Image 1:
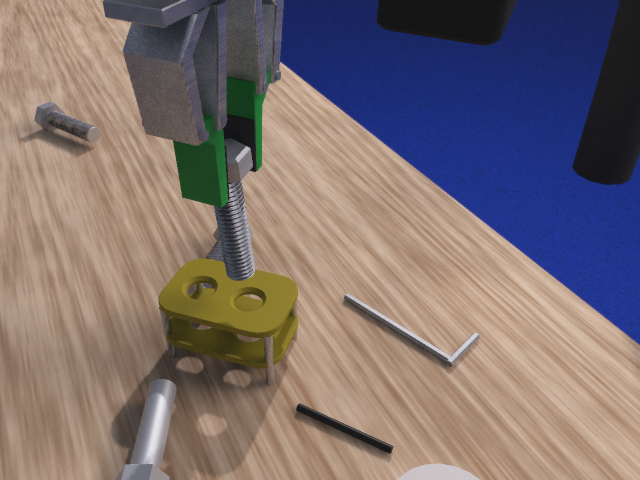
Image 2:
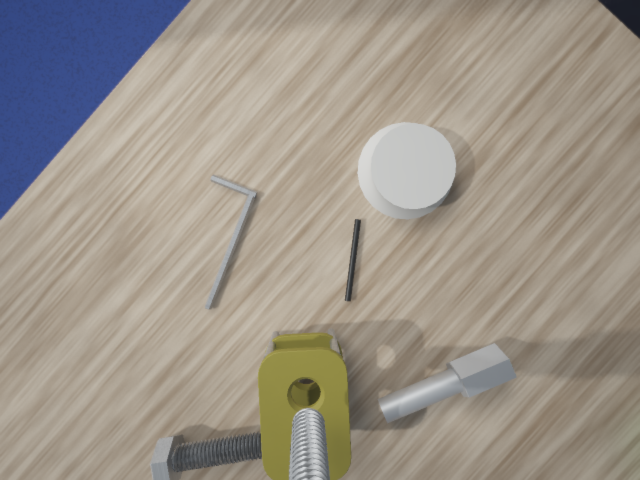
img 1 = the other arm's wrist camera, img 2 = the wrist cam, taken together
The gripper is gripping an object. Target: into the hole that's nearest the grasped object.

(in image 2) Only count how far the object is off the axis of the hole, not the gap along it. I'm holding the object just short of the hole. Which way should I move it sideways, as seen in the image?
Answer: Left.

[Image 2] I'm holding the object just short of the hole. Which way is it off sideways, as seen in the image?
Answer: Right.

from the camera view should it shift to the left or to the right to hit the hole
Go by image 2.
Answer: to the left

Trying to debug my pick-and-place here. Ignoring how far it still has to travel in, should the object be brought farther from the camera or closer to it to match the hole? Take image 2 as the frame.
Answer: Closer

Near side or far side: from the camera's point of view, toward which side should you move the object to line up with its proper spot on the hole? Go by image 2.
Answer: Near side

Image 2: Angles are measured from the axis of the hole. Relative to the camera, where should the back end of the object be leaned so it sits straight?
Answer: Toward the camera
